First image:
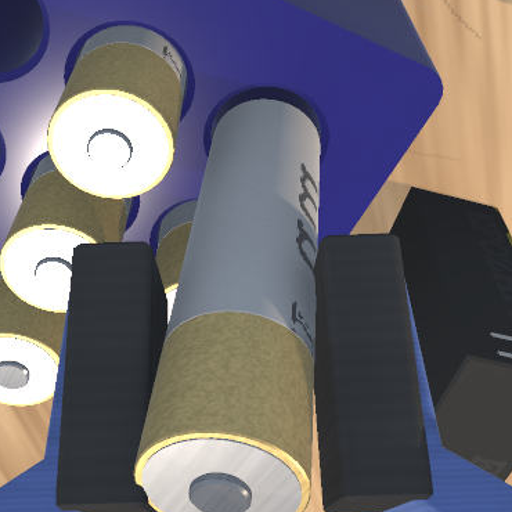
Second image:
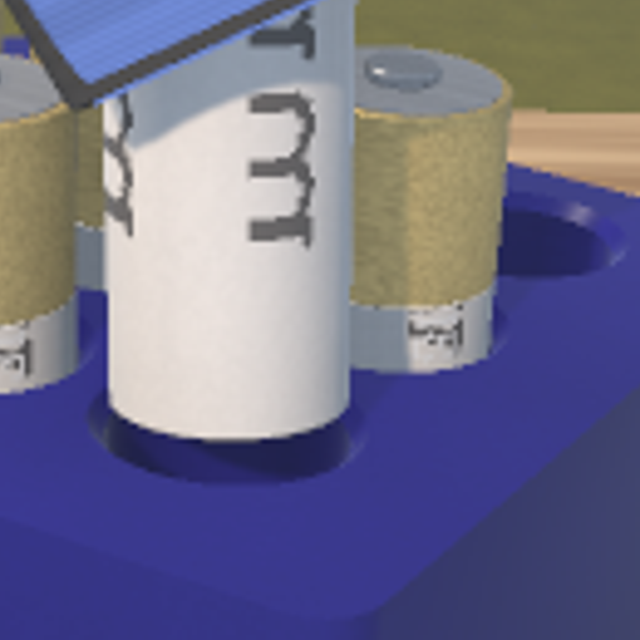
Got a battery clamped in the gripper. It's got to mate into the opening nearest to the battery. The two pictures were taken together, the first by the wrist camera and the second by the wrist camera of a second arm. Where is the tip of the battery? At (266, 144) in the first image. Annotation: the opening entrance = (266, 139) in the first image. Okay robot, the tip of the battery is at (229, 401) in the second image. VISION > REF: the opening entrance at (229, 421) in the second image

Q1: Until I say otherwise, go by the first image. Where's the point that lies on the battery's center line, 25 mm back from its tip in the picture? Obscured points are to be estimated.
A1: (253, 238)
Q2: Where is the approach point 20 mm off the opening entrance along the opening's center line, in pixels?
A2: (268, 205)
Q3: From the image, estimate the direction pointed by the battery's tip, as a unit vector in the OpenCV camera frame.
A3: [0.11, -0.58, 0.81]
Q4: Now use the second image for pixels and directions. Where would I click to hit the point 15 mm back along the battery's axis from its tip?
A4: (229, 212)
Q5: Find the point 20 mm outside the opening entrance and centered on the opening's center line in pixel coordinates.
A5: (239, 176)
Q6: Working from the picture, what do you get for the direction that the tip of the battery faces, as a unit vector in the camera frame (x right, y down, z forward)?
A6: [-0.05, 0.90, 0.42]
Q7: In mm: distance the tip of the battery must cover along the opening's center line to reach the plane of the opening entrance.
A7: 2 mm
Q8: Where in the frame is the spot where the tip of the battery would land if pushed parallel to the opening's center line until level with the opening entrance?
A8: (228, 421)
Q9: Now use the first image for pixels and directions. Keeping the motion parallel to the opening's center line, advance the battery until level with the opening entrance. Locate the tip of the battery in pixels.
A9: (266, 140)
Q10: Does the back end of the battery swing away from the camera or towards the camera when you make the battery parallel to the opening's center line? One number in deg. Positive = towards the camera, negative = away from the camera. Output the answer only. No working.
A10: 3
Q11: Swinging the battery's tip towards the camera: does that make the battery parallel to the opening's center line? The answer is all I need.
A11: no
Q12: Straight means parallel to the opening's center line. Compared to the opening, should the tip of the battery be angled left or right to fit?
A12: Left.
